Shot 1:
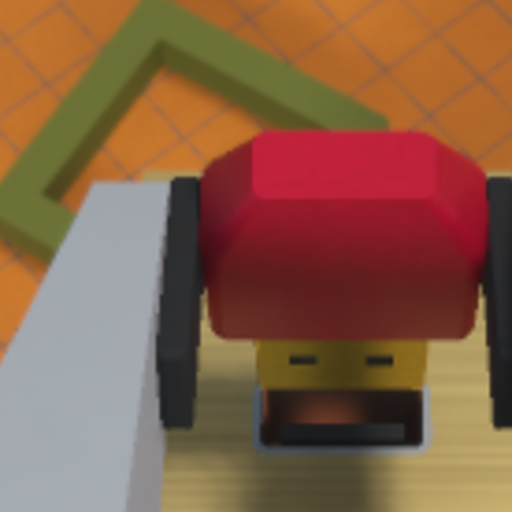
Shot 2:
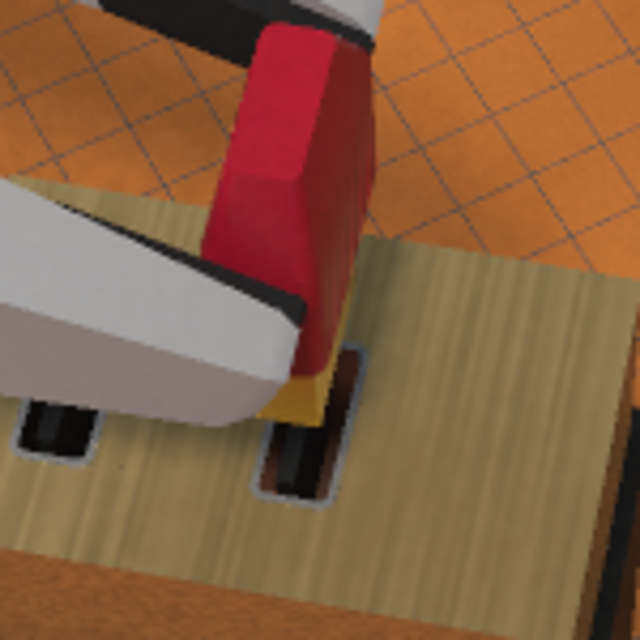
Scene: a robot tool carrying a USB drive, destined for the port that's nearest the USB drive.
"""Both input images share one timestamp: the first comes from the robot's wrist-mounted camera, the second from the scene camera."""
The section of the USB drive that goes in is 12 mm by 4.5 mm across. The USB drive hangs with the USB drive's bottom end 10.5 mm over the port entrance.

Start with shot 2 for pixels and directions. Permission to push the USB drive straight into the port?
Yes. It's lined up and straight, so guide it straight in.
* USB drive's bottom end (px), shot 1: (341, 362)
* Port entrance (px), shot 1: (342, 417)
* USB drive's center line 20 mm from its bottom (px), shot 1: (343, 242)
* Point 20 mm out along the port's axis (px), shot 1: (341, 312)
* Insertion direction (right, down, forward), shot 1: [0.00, 0.41, 0.91]
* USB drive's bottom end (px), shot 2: (306, 348)
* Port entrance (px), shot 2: (310, 420)
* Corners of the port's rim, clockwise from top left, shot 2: (295, 340), (363, 351), (326, 503), (256, 491)
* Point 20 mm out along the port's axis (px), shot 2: (296, 278)
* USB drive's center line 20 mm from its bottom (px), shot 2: (291, 194)
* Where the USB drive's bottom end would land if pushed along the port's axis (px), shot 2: (313, 420)
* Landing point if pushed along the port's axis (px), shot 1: (341, 414)
